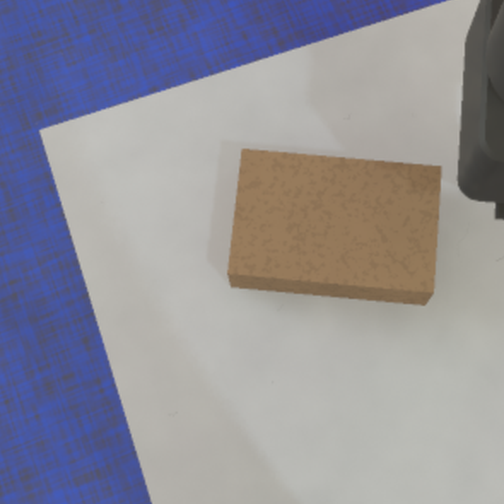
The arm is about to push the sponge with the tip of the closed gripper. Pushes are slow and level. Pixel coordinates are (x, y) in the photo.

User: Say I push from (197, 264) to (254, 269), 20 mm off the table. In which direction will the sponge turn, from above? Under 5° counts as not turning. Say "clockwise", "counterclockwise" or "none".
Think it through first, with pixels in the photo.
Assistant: In the photo, it goes mostly right.
The center of mass is at (334, 227).
The push's line passes below the center of mass.
Pushing right, below the center of mass, turns it counterclockwise.
Answer: counterclockwise
